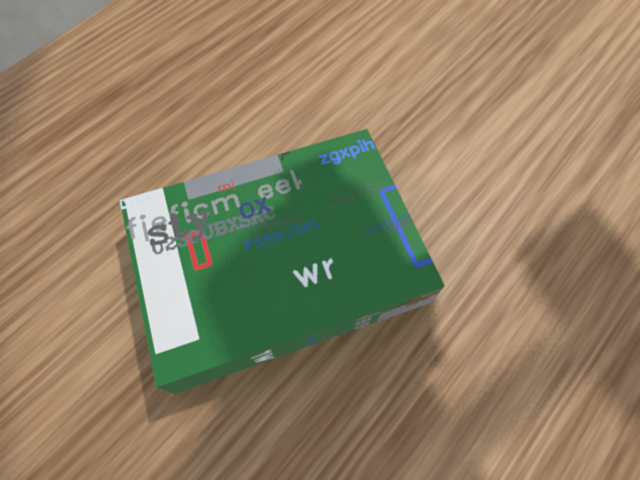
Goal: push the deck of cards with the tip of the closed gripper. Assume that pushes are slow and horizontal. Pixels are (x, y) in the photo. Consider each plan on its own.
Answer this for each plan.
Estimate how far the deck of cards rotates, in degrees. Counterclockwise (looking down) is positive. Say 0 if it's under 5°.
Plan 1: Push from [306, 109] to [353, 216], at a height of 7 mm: -25
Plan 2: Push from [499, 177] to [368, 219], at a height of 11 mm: 0
